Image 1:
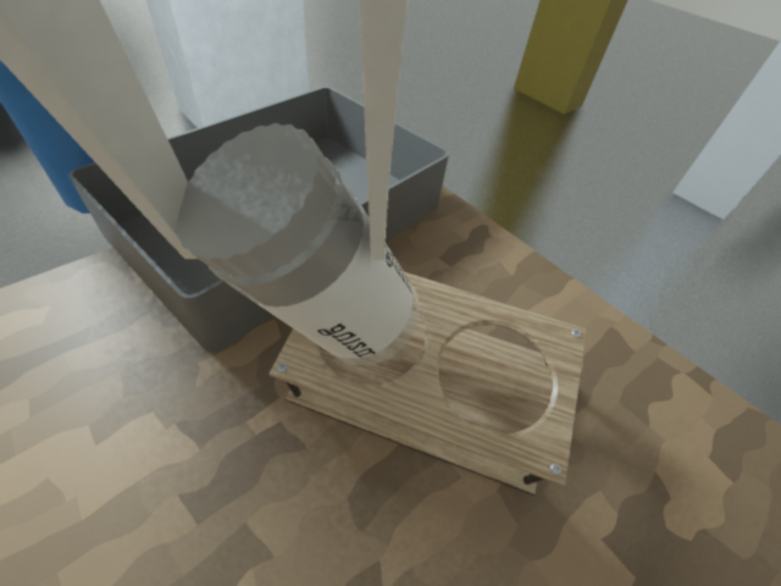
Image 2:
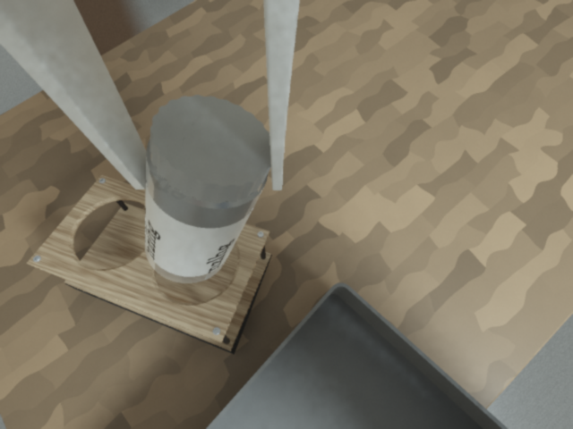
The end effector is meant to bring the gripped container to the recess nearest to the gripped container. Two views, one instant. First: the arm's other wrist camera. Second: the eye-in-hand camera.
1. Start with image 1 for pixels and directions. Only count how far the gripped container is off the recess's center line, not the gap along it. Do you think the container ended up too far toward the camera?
Yes

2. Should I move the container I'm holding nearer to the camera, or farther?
I should move it farther.

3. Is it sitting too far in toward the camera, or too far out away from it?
Too far in toward the camera

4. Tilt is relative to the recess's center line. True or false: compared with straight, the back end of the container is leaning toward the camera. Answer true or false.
true

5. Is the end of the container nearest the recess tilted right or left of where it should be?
right

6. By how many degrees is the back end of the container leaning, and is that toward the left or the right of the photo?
21°, toward the left.

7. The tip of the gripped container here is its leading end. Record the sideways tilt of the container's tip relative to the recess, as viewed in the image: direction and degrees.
Right, 21°
